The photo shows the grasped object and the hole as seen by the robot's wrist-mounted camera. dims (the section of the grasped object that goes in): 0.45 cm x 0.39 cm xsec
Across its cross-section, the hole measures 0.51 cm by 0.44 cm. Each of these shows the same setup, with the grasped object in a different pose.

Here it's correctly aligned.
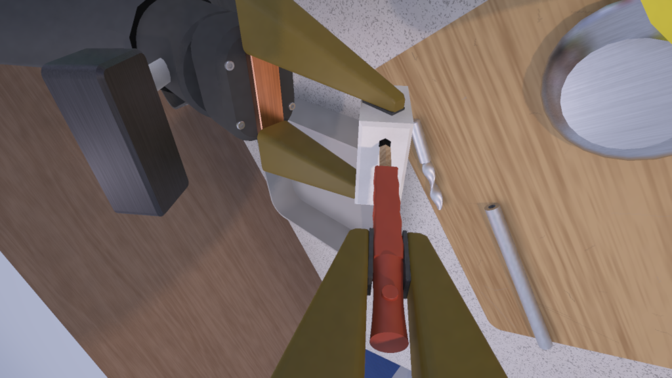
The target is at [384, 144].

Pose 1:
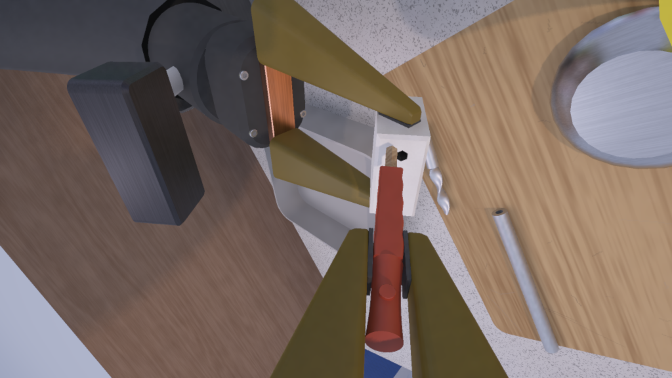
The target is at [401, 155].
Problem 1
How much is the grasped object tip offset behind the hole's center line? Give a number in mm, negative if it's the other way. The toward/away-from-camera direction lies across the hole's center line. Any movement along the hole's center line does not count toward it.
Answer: -5.2
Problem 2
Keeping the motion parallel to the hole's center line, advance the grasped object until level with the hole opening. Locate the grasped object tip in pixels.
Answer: [391, 145]
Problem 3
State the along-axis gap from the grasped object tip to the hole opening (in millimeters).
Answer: 3.7 mm

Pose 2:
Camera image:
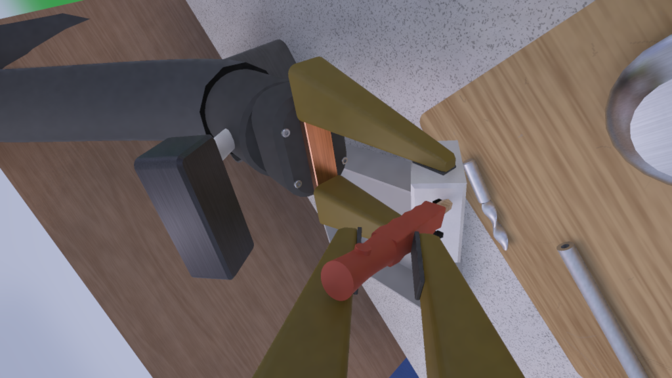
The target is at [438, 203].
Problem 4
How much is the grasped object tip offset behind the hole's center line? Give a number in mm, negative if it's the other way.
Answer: -0.4
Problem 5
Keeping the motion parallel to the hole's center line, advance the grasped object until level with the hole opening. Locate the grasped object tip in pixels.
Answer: [446, 202]
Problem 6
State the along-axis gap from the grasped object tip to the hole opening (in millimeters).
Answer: 1.3 mm

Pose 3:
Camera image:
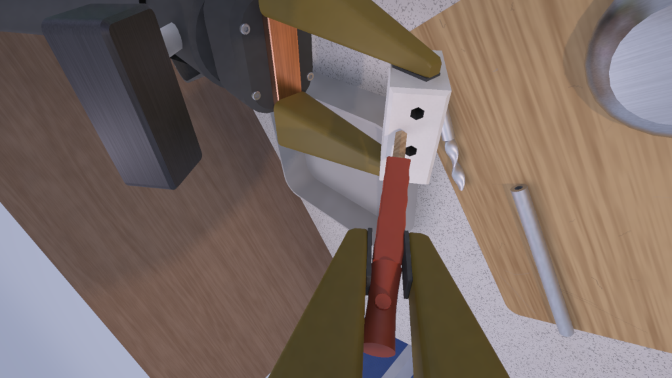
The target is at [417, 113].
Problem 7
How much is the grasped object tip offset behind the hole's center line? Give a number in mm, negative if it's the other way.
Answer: +6.9
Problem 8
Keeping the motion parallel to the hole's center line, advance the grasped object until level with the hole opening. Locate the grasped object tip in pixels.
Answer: [401, 132]
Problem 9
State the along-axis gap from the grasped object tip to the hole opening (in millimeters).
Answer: 1.7 mm

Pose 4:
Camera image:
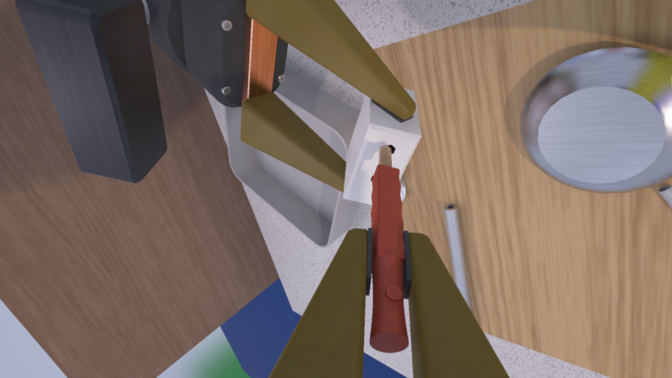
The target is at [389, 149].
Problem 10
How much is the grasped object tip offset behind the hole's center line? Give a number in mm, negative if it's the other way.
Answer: -2.5
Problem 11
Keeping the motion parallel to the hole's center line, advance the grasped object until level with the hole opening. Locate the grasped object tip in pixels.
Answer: [384, 144]
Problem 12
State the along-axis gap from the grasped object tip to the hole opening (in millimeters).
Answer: 3.1 mm

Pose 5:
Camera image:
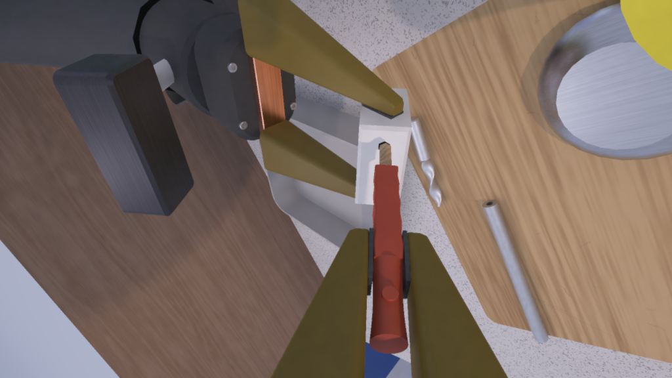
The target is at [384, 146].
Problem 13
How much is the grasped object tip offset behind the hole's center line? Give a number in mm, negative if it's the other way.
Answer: -4.1
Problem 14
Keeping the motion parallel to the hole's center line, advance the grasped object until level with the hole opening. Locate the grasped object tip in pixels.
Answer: [385, 137]
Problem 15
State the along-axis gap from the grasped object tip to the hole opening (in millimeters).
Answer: 7.1 mm

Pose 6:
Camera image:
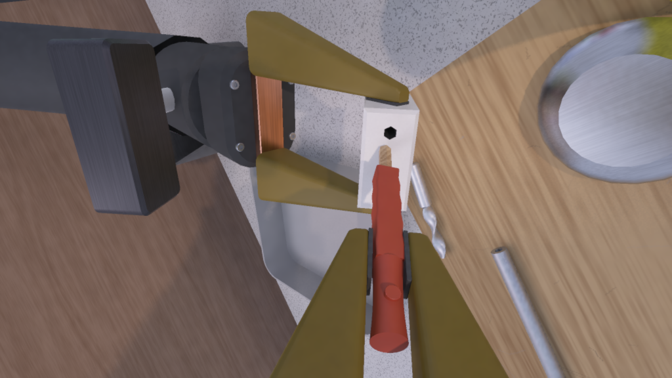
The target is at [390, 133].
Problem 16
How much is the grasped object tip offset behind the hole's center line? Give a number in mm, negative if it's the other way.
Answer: +5.4
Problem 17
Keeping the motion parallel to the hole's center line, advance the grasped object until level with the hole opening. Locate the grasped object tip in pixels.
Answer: [384, 148]
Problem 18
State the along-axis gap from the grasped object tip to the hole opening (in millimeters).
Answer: 1.4 mm

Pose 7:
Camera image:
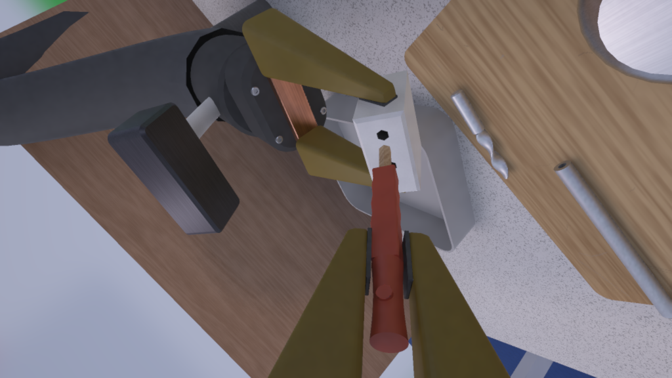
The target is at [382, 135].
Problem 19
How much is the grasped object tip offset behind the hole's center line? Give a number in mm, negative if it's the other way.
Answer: -0.5
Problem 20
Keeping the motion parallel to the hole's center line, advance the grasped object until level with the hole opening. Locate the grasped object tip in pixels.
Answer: [387, 134]
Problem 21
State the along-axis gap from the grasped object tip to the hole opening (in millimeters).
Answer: 9.6 mm
